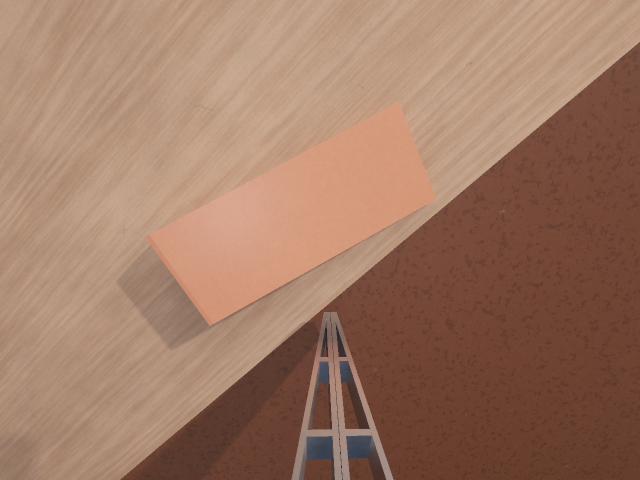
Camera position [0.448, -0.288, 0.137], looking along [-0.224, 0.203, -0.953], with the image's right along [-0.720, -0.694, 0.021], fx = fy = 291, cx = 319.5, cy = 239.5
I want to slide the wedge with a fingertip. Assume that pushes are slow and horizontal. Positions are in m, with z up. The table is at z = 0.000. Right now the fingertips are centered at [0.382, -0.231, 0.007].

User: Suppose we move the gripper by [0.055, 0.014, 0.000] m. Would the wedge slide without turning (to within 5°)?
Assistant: No
